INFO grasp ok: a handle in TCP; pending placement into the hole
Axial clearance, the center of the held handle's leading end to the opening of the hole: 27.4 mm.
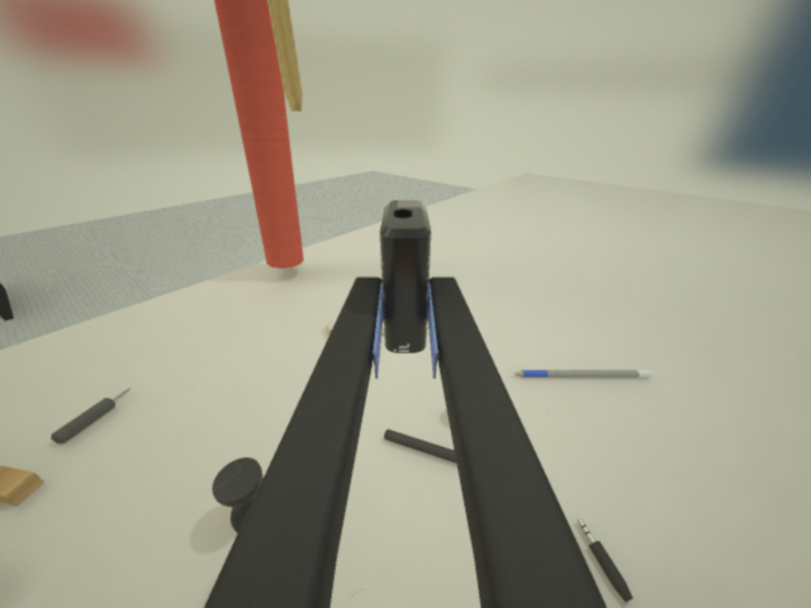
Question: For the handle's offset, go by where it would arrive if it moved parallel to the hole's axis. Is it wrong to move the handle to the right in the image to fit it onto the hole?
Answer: No
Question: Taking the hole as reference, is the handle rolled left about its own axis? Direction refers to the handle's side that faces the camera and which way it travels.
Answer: no
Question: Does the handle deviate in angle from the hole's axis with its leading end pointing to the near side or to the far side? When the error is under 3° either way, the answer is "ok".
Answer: far side
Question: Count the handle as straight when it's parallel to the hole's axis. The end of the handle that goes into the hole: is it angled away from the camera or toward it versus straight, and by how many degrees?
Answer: Away from the camera, 6.7°
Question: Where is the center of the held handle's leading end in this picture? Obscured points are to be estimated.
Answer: (296, 110)
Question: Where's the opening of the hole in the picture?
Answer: (403, 213)
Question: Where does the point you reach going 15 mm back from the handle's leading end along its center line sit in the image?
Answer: (283, 35)
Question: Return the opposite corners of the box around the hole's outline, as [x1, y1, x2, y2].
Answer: [393, 209, 412, 218]
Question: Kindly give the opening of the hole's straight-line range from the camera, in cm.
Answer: 10.2 cm
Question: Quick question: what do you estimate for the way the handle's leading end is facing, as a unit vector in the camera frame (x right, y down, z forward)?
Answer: [-0.02, 0.78, 0.63]
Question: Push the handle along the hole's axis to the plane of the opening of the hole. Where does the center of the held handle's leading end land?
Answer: (312, 214)
